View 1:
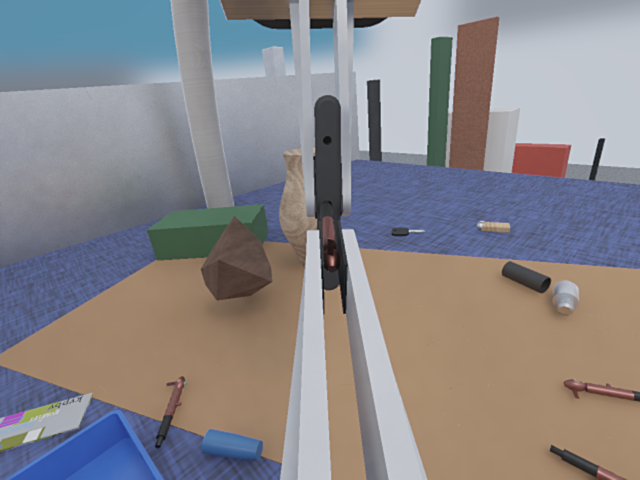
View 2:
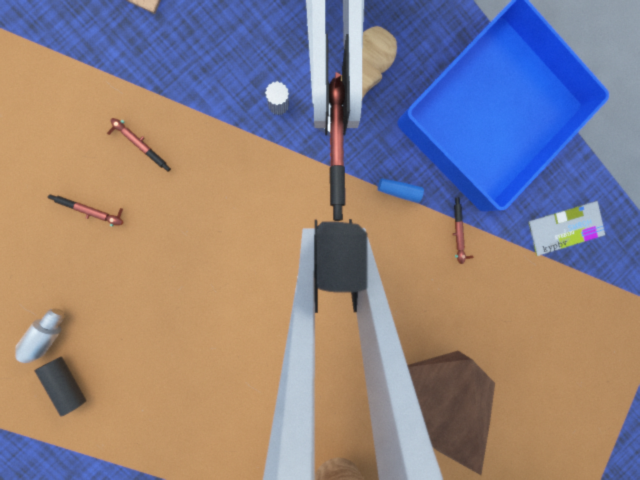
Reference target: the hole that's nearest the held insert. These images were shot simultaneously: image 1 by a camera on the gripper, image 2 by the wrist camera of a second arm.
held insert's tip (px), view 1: (325, 203)
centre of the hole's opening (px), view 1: (328, 204)
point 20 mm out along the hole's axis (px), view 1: (330, 217)
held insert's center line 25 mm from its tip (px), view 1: (327, 227)
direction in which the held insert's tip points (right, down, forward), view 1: [-0.03, -0.52, 0.85]
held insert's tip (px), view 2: (337, 220)
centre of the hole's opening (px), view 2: (334, 222)
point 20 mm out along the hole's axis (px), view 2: (334, 170)
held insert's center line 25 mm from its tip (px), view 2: (337, 157)
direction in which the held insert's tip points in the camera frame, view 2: [0.01, 1.00, -0.08]
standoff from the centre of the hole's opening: 0.8 mm
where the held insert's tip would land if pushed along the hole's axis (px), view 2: (337, 222)
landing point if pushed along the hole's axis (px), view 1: (325, 203)
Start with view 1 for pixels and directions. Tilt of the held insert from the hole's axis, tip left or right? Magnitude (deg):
1 degree right
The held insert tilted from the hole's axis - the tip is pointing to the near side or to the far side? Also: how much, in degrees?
8 degrees to the near side
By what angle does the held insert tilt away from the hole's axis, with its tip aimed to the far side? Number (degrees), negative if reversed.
-8
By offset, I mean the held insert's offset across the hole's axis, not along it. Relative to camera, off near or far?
Near
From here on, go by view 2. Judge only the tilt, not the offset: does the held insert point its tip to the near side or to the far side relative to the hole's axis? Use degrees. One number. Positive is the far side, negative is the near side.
-8
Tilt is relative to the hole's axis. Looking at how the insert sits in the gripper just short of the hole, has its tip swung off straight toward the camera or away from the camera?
Its tip has swung 8° toward the camera.
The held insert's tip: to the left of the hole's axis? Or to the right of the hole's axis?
right
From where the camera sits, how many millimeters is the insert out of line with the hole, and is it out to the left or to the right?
1.3 mm, to the right
